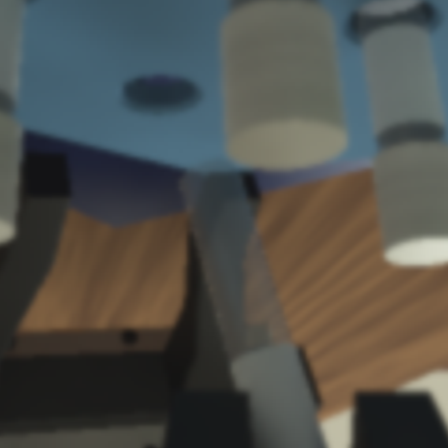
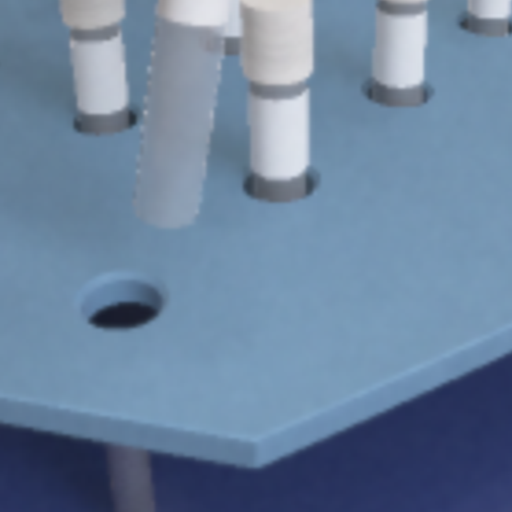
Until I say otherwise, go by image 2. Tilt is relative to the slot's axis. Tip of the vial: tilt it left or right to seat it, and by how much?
Right by 12°
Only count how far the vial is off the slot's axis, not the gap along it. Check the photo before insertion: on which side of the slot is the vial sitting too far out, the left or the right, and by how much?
The right, 6 mm
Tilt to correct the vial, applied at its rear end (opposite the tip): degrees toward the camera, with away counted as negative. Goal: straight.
8°
